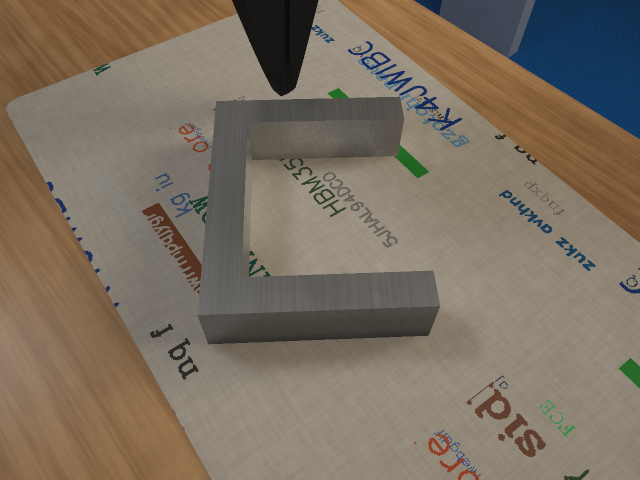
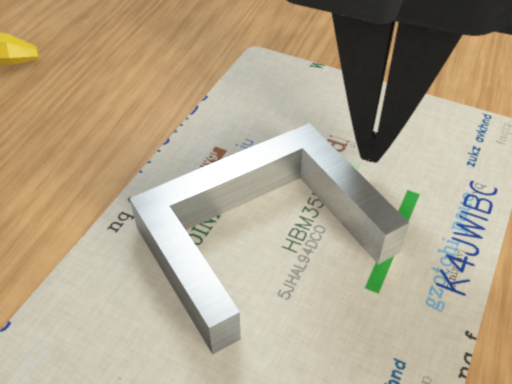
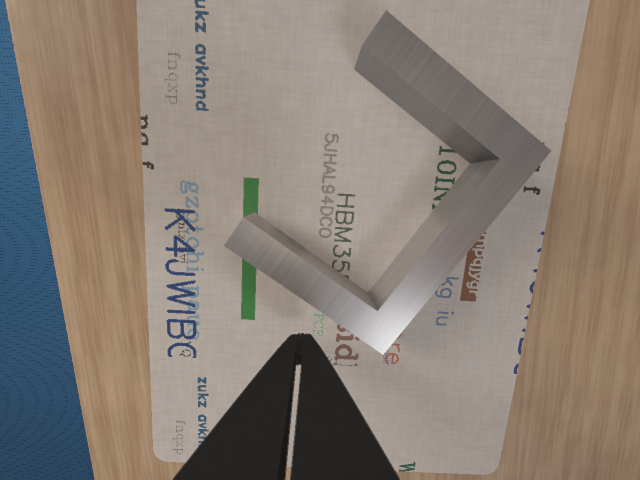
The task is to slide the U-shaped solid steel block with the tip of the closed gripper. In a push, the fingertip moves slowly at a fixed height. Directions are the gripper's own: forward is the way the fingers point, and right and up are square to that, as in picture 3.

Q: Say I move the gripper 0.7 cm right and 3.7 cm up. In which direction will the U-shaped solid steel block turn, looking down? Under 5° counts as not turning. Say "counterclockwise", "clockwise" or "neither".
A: clockwise

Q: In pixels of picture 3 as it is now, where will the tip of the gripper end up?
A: (312, 269)

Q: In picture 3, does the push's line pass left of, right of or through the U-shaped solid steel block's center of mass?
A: Left of it
